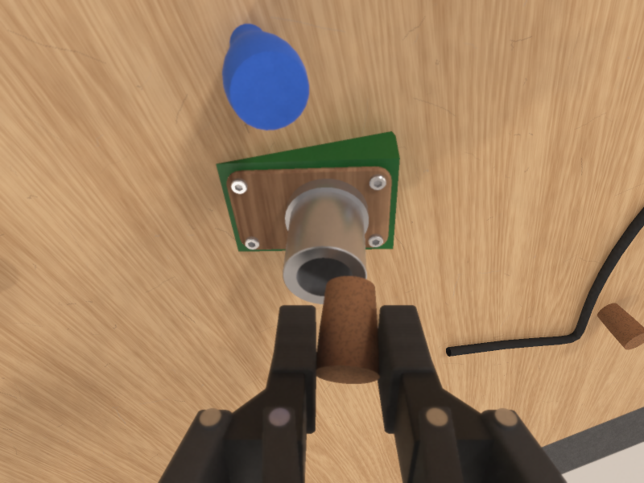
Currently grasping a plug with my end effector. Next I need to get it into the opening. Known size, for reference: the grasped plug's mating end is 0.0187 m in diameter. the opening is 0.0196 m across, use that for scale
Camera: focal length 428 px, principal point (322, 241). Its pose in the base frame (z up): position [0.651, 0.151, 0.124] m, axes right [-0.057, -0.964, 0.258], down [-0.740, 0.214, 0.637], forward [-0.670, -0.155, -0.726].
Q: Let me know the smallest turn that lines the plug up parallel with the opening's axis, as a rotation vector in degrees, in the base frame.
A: [3, 15, -4]

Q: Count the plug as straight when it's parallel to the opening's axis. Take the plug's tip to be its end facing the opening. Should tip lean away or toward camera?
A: away
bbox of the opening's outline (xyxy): [296, 257, 352, 296]

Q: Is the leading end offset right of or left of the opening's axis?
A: right

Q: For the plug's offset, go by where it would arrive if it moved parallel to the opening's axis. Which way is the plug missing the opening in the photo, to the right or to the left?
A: It's missing it to the right.

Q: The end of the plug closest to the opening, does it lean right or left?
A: It leans right.

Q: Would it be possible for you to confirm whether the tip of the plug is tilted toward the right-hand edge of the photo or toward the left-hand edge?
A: It is tilted toward the right-hand edge.
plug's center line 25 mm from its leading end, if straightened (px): (351, 351)

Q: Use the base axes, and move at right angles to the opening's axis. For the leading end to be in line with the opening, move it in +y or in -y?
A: +y

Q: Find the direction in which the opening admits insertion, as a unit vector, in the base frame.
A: [0.00, -0.29, -0.96]
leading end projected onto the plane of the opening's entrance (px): (350, 278)
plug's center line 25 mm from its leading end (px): (347, 360)
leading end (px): (350, 287)
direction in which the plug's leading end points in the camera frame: [0.08, -0.84, 0.53]
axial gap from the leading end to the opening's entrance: 4.3 mm
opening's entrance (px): (324, 277)
